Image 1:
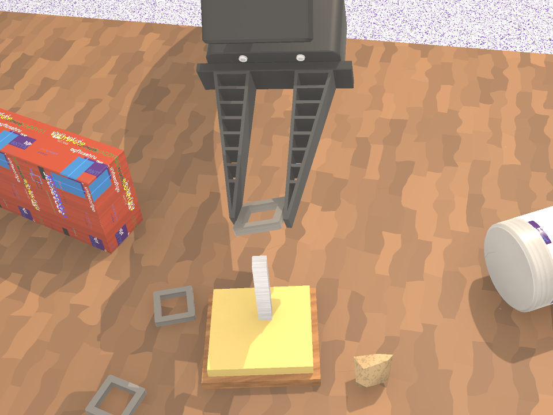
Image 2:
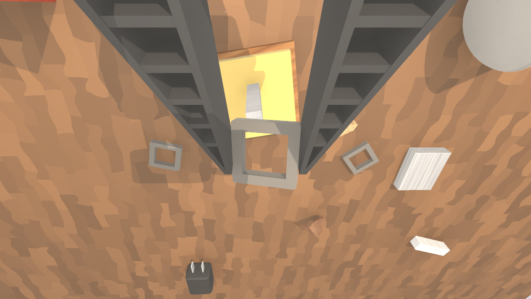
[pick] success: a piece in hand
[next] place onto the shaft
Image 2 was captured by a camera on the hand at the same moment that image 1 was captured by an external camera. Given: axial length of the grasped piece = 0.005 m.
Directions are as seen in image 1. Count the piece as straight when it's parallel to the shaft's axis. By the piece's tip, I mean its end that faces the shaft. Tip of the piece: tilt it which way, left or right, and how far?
11.8° to the left
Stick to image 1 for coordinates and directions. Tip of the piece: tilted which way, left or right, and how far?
11.8° to the right
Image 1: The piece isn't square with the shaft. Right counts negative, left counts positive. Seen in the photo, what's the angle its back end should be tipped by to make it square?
-11.8°
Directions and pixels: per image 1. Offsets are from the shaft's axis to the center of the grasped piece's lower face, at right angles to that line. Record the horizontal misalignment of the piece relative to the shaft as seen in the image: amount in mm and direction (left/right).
4.7 mm right
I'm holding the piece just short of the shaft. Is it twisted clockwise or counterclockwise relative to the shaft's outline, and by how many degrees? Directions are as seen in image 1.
Clockwise, 8.4 degrees.
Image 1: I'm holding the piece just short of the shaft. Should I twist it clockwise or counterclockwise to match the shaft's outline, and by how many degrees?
Counterclockwise, 8.4 degrees.
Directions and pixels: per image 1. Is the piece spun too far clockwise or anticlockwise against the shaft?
clockwise
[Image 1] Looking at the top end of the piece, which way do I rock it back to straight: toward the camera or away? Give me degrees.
Toward the camera, 16.1°
